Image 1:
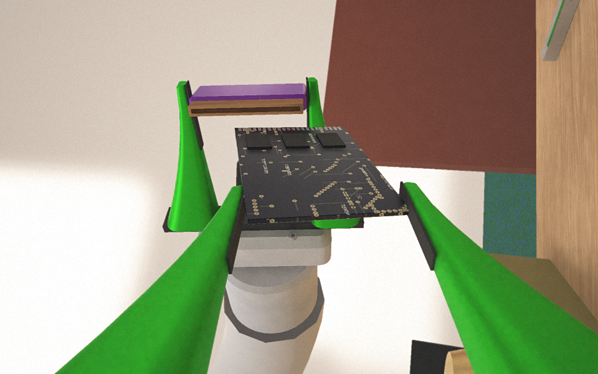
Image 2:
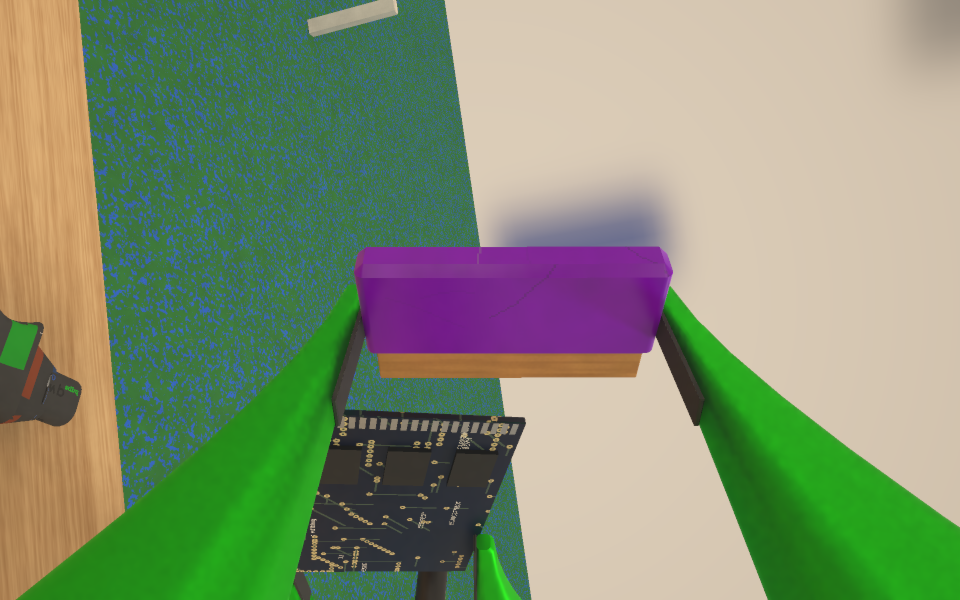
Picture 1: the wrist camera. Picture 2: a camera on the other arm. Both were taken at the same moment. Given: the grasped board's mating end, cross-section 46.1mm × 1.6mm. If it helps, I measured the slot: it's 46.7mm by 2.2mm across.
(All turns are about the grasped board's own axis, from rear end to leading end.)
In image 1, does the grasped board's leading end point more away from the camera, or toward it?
Away
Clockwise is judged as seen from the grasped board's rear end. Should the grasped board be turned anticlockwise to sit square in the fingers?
Yes
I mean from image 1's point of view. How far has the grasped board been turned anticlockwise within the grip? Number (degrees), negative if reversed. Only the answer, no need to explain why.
-5
